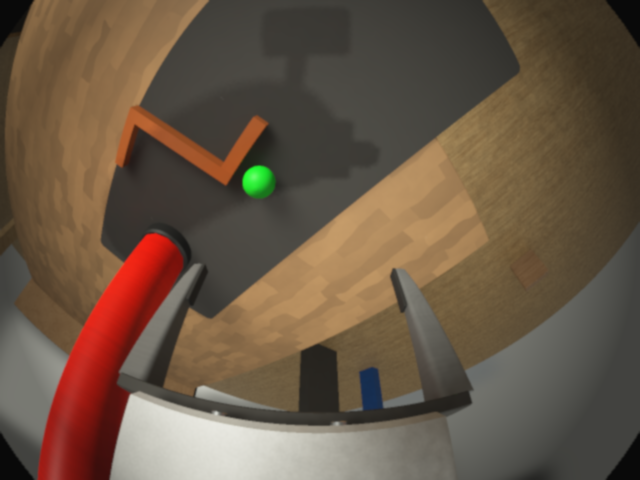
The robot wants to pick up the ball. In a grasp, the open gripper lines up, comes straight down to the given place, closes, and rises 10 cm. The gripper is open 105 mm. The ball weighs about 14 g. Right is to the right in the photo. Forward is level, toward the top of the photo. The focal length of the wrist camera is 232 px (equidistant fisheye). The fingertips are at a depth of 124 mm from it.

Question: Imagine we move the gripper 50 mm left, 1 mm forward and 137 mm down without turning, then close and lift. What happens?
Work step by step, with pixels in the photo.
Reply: Open fingertips: (214, 179) and (309, 177)
Their height above the table: 21 mm
Way in: clear.
The fingers overlap it by 14 mm from their tips.
Width at the pads: 33 mm
Once gripped, the pads press on it about 15° from head-on.
Weight: about 14 g
Center of mass: (259, 182), 6 mm horizontally from the middle of where it's gripped
The pads can hold that.
Answer: It's held firmly, and lifts cleanly.

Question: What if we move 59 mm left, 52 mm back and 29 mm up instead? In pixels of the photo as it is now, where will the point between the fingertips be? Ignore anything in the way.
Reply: (212, 353)

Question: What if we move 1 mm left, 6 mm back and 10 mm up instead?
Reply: (294, 292)

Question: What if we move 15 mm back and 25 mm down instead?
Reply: (300, 260)

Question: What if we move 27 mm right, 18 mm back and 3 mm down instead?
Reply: (343, 289)
